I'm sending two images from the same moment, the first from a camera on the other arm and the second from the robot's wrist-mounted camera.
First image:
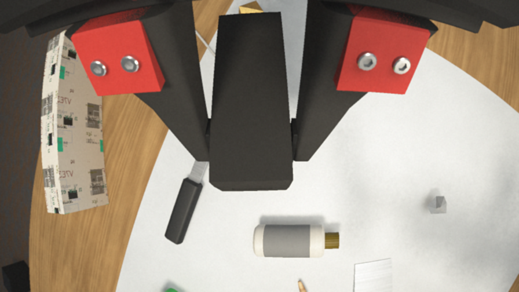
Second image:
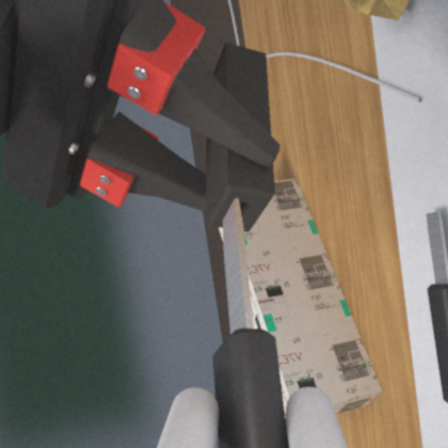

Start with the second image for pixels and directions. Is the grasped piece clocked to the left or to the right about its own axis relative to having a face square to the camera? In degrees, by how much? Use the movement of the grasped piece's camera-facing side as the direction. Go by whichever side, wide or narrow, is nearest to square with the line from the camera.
Right, 21°
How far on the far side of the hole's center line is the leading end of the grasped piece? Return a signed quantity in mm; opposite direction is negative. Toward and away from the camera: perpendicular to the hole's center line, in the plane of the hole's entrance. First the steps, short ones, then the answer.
The second image: tip at (230, 209), hole at (239, 212)
The first image: tip at (373, 261), hole at (252, 188)
Let g be the gap along the axis, d the offset away from the second image's camera, and s the offset to the right in the second image
s ≈ -2.8 mm
In the second image it looks -0.9 mm out along the axis: 0.83 g + 0.56 d = -0.9
In the first image it looks 31.5 mm across the axis (right is positive): -0.91 d + 0.41 s = 31.5
Solving: g = 23.1 mm, d = -35.9 mm
Answer: -35.9
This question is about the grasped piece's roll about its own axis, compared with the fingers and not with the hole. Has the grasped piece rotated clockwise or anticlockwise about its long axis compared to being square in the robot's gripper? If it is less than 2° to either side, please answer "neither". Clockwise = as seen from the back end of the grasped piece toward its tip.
Clockwise
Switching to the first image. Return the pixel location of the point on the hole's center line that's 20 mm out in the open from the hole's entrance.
(253, 251)
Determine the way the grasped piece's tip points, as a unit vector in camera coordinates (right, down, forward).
[-0.04, -0.97, 0.23]
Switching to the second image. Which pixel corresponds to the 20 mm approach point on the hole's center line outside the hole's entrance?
(241, 264)
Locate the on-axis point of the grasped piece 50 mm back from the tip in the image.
(247, 390)
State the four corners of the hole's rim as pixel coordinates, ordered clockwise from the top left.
(241, 201), (251, 203), (238, 223), (229, 221)
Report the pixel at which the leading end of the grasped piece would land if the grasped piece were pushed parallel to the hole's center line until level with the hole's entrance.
(229, 143)
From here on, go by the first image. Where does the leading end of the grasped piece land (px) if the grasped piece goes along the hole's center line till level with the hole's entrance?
(368, 177)
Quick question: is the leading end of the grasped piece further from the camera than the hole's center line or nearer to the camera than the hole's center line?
Nearer
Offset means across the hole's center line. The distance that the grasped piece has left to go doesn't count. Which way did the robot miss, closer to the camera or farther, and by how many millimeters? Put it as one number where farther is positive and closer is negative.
-10.0 mm
